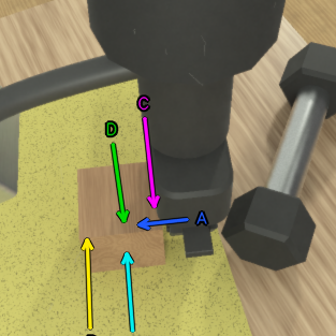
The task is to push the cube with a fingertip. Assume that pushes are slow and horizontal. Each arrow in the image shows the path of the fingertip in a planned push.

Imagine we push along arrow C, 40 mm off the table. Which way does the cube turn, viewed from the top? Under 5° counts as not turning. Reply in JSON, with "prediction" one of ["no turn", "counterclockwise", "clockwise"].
{"prediction": "clockwise"}
